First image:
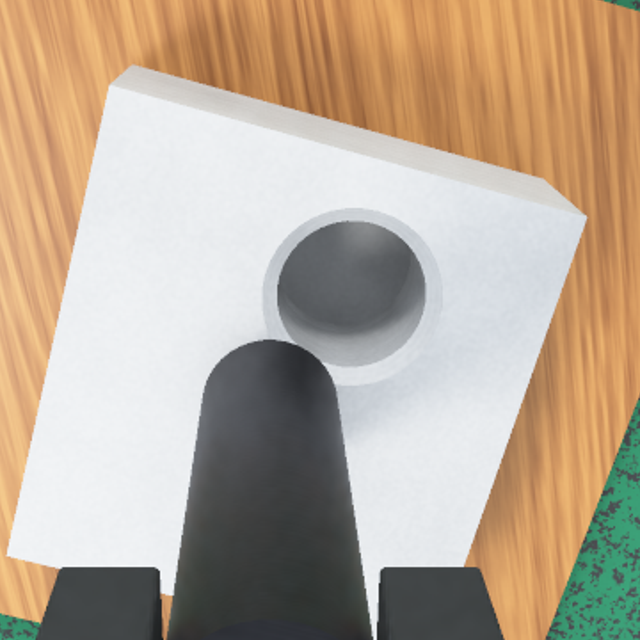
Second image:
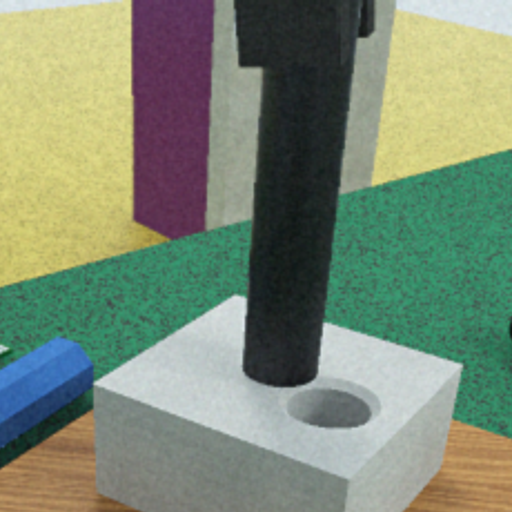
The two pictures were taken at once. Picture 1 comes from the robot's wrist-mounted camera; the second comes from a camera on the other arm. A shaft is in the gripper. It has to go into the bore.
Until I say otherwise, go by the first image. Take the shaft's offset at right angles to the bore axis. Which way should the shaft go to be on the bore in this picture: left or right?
right

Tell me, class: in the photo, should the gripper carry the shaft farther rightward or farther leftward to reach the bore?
It should carry it farther rightward.

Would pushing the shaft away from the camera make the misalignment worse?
Yes

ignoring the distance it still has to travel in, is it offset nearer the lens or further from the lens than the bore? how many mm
further from the lens, 13 mm

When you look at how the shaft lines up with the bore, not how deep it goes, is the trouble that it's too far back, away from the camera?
Yes
